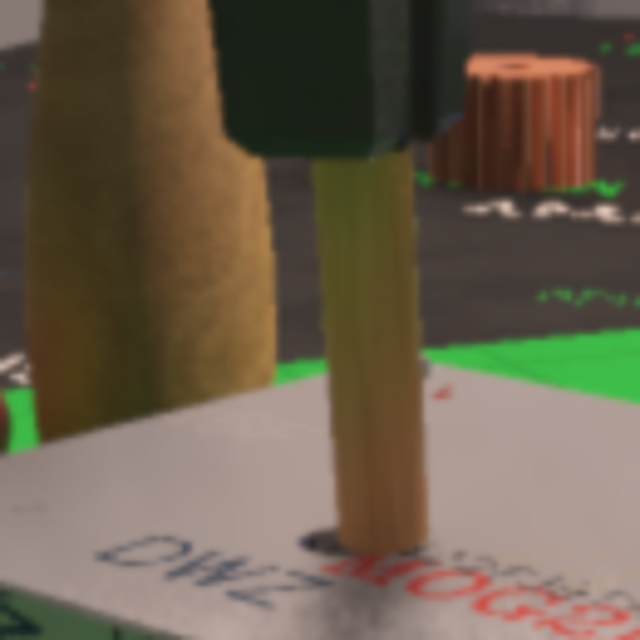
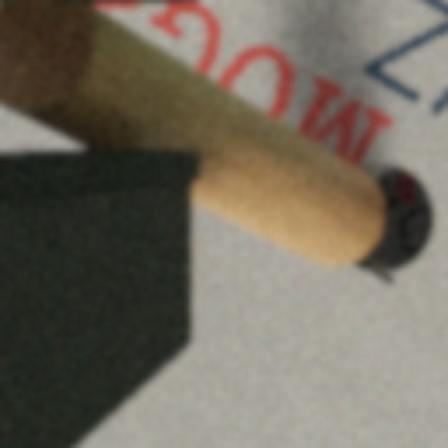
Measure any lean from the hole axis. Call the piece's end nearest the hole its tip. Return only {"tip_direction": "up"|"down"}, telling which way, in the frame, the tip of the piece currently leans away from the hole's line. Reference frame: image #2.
{"tip_direction": "down"}

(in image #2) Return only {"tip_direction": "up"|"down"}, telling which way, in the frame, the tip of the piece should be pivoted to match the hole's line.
{"tip_direction": "up"}

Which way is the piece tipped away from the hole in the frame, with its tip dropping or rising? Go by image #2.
dropping

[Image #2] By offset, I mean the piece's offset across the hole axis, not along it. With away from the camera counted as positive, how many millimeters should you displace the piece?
-2.4 mm

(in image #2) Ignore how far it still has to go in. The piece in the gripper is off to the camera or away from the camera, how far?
Away from the camera, 2.4 mm.

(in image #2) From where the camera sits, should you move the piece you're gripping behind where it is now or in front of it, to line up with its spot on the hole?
In front
